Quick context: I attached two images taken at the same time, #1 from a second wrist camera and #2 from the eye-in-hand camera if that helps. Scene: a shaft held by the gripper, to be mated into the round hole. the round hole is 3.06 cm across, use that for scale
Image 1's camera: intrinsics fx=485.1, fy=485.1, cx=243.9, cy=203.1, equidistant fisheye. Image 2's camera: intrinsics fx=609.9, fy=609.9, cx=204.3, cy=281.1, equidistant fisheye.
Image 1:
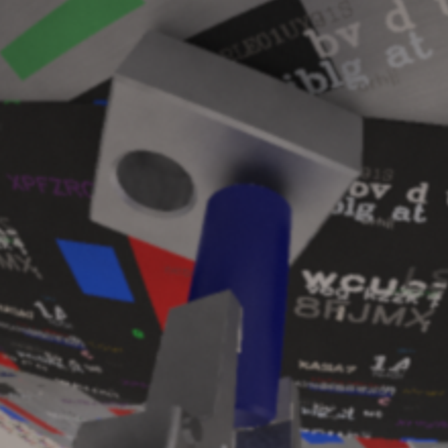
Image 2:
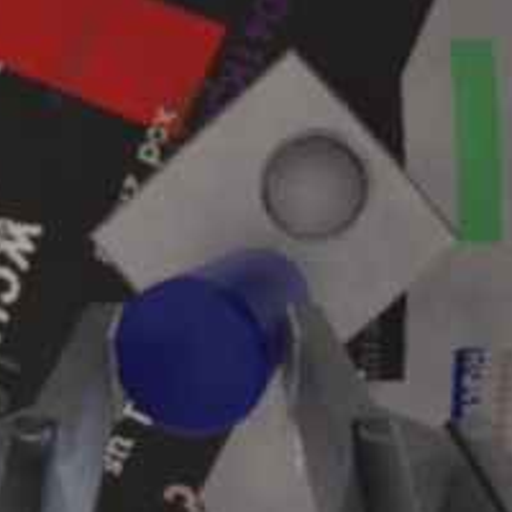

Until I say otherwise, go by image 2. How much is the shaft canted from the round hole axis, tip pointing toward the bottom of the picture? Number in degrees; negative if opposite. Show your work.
Tip at [259, 298]
50 mm back along its center line: [216, 335]
If it were straight, that would be at [249, 334]
The difference has a component of 2.5 px toward the bottom of the picture
At about 4.61 px/mm, that's 2.5 / 4.61 = 0.5 mm
Its rear end leans asin(0.5 / 50) = 1° that way, so its tip points toward the top of the picture
Final answer: -1
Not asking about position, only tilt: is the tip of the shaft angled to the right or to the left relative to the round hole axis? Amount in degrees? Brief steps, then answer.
Tip at [259, 298]
50 mm back along its center line: [216, 335]
If it were straight, that would be at [249, 334]
The difference has a component of 33.6 px to the left
At about 4.71 px/mm, that's 33.6 / 4.71 = 7.1 mm
Its rear end leans asin(7.1 / 50) = 8° that way, so its tip points to the right
Final answer: right, 8°
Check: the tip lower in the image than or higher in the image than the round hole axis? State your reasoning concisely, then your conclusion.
Tip at [259, 298], round hole at [318, 185]
Gap along the axis ≈ 4.9 mm
Pushed straight in, it lands at [259, 296]
Its miss has a component of 111.8 px toward the bottom of the picture
Scale that way ≈ 3.38 px/mm
Offset = 111.8 / 3.38 = 33.1 mm
Final answer: lower
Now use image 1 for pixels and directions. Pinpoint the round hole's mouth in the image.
[152, 186]
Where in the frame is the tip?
[249, 208]
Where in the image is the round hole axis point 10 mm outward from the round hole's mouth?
[143, 205]
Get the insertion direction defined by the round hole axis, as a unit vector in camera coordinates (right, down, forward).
[0.19, -0.70, 0.69]
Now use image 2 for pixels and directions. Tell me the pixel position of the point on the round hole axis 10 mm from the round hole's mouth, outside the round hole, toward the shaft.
[320, 184]
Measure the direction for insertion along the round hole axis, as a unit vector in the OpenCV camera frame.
[0.13, -0.12, 0.98]
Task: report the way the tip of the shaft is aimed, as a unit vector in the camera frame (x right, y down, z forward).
[0.27, -0.13, 0.95]
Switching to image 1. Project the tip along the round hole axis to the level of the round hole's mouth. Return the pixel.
[252, 199]
